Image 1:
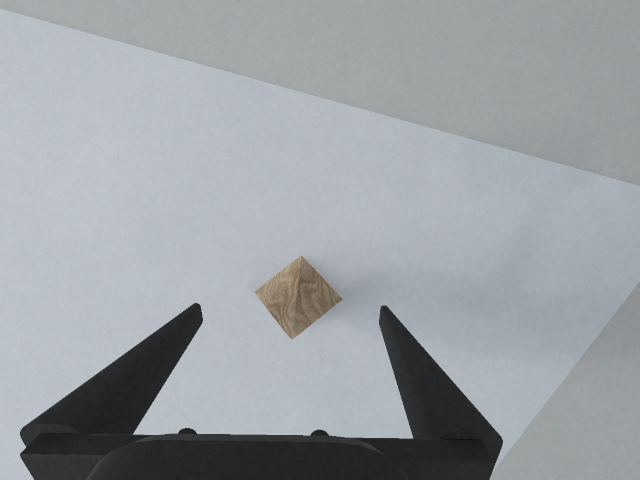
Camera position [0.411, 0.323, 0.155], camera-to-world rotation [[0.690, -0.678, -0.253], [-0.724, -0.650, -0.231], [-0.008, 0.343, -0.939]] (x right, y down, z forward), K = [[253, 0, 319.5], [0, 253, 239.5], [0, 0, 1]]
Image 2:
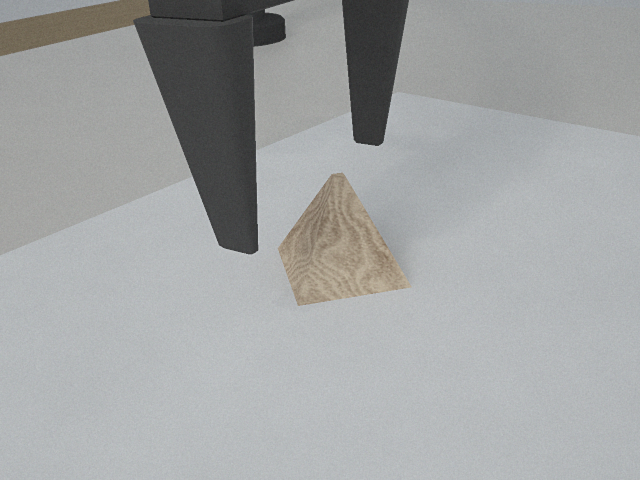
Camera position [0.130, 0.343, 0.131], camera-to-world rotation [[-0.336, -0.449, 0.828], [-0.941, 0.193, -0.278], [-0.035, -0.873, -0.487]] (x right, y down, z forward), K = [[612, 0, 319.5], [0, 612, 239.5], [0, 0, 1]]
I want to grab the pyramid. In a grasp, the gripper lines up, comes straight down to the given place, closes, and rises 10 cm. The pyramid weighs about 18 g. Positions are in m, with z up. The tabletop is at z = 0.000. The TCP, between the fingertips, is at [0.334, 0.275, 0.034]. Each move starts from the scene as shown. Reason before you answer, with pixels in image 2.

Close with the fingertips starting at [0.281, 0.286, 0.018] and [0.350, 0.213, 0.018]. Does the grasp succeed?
Open fingertips: [338, 302] and [436, 183]
Their height above the table: 0.018 m
Way in: clear.
The fingers overlap it by 0.006 m from their tips.
They meet a corner or a slope.
That's too steep for friction to hold.
Answer: No.

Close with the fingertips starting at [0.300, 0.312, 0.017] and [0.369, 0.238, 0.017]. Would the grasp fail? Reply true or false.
Open fingertips: [246, 291] and [366, 179]
Their height above the table: 0.017 m
Way in: clear.
The fingers overlap it by 0.023 m from their tips.
They meet a corner or a slope.
That's too steep for friction to hold.
Answer: true
